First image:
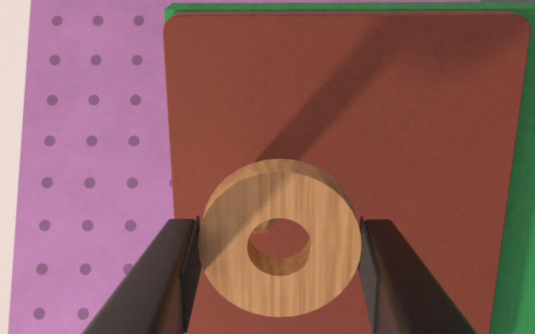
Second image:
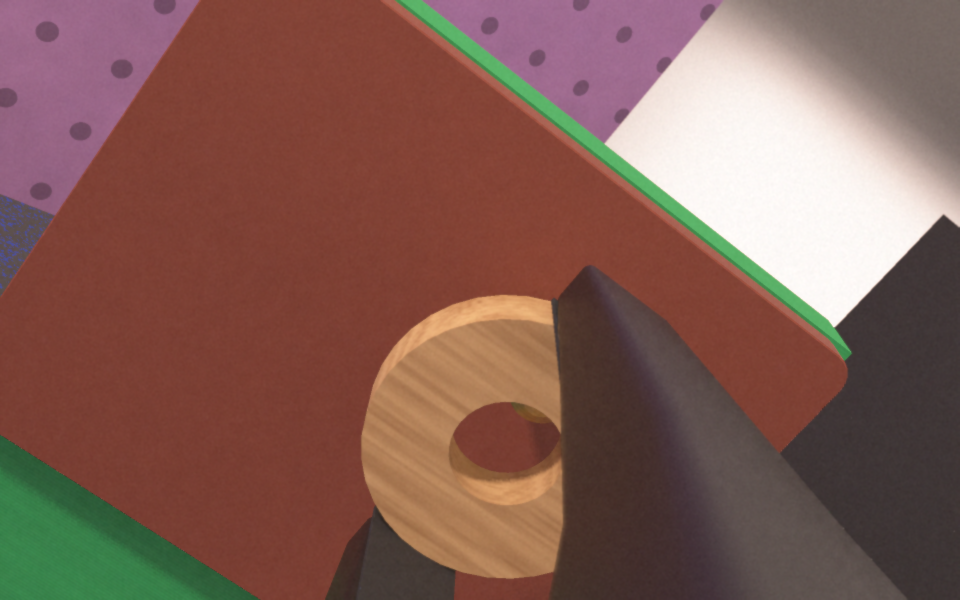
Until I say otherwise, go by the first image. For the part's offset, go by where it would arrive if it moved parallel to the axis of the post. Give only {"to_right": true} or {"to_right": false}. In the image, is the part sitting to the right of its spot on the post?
{"to_right": true}
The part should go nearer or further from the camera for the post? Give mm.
Nearer, 2.0 mm.
